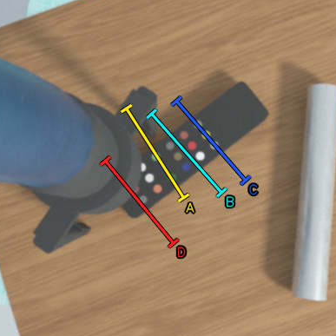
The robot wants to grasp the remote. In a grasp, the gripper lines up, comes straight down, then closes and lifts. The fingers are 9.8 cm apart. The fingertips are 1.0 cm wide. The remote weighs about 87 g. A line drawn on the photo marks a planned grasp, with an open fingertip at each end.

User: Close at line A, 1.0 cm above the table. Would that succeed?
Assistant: Yes
